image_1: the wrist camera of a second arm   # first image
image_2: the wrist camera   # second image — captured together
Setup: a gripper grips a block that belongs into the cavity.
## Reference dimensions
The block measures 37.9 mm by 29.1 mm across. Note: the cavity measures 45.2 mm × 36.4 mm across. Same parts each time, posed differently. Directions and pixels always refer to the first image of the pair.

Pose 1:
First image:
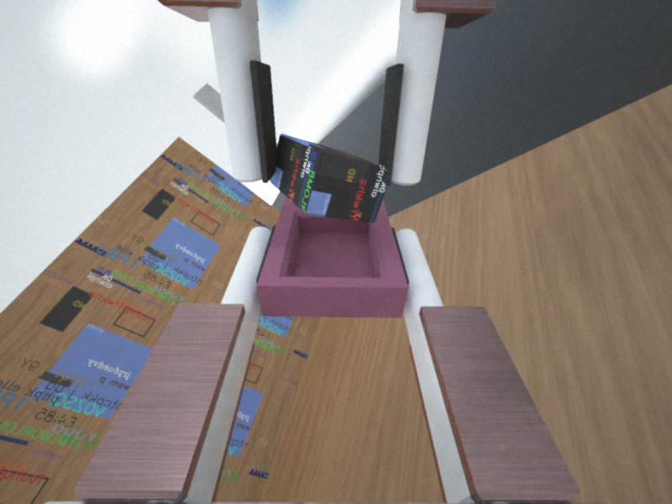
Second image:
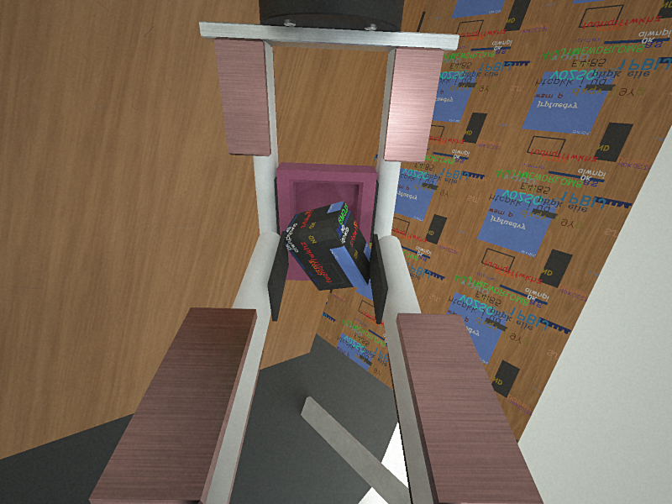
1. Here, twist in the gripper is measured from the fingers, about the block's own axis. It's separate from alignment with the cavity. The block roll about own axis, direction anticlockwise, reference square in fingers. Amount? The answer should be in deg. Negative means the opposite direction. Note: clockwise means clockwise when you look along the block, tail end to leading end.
30
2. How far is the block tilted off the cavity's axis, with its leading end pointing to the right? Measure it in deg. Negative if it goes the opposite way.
-16
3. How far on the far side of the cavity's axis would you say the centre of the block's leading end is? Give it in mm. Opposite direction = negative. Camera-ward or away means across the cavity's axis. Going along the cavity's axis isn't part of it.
-0.8
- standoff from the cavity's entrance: 18.4 mm

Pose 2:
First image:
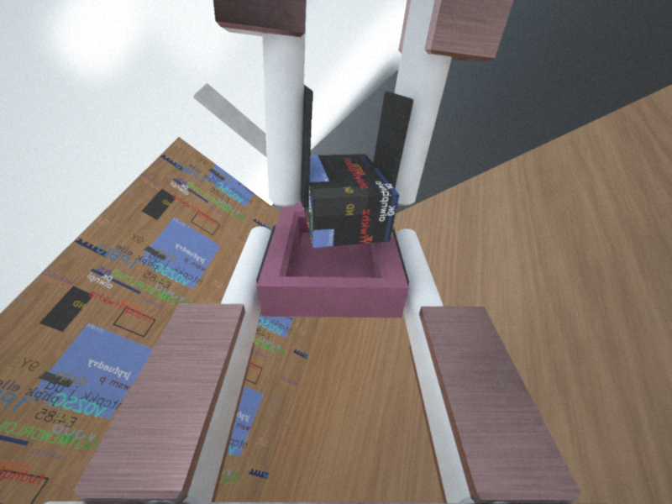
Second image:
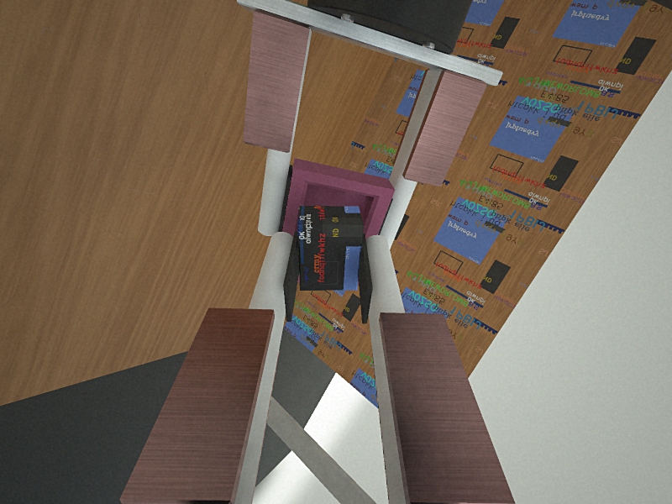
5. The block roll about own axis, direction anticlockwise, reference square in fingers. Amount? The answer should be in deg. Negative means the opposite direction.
0
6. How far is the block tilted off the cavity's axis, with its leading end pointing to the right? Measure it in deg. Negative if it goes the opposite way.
-2
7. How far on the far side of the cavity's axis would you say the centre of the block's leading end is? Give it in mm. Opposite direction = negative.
0.1
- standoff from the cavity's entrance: 10.4 mm

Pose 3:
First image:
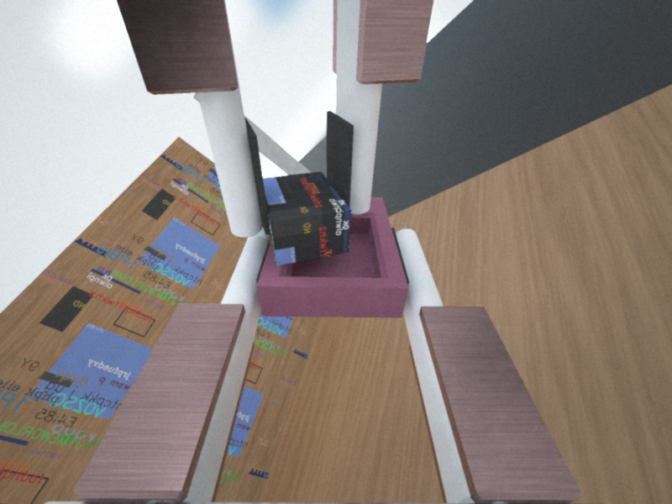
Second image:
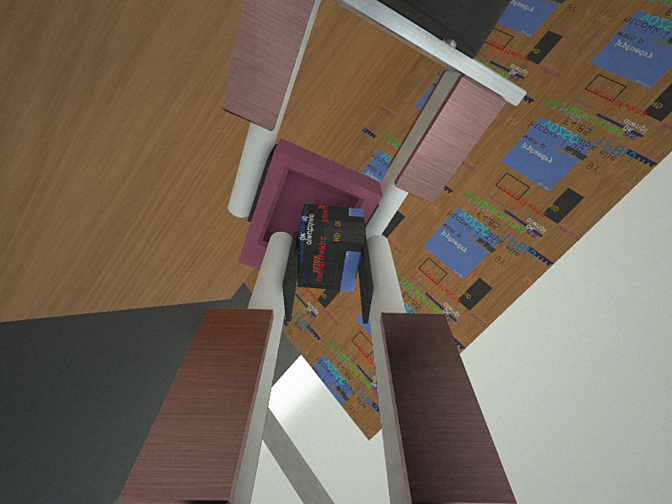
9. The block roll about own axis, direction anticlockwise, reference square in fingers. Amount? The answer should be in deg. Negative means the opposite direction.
-3
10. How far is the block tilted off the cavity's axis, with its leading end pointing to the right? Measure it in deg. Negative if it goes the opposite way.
0
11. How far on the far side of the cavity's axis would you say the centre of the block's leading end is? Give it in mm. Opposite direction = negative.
3.2
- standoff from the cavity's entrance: 0.8 mm

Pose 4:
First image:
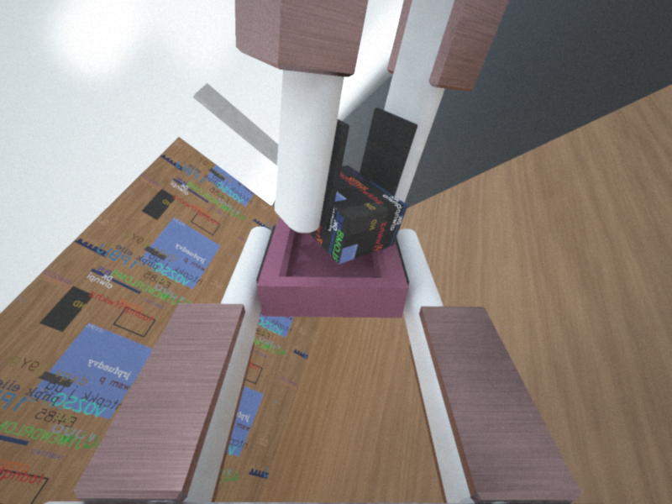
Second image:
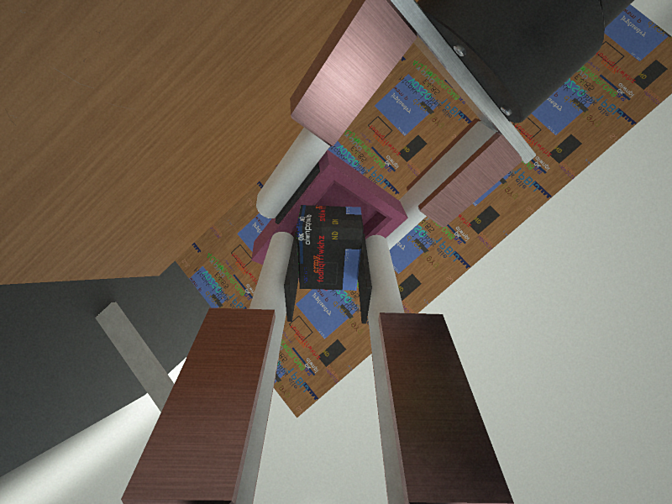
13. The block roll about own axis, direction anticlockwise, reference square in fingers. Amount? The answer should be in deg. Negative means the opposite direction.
0
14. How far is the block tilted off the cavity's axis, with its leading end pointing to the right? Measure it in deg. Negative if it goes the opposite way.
-9
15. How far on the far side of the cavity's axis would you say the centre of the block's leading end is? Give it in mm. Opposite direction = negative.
1.9
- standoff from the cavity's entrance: 3.7 mm
